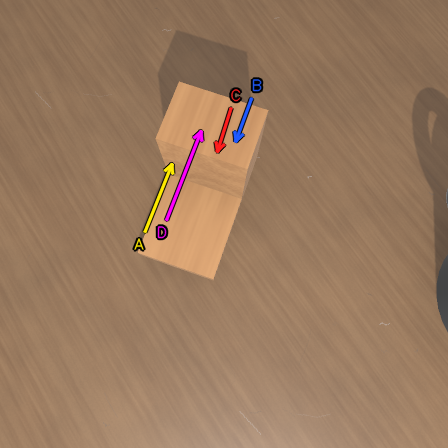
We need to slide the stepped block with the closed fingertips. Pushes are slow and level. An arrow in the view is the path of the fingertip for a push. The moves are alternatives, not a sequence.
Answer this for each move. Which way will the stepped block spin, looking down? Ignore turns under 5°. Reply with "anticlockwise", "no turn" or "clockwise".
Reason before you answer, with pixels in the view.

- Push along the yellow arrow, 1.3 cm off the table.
Center of mass: (208, 167)
Path: (145, 231) to (171, 164)
Looking along the push, its line passes 2.3 cm left of the center of mass.
Pushing on the left turns it clockwise.
Answer: clockwise

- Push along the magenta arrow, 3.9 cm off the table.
Center of mass: (208, 167)
Path: (166, 219) to (200, 131)
Looking along the push, its line passes 0.9 cm left of the center of mass.
Pushing on the left turns it clockwise.
Answer: clockwise
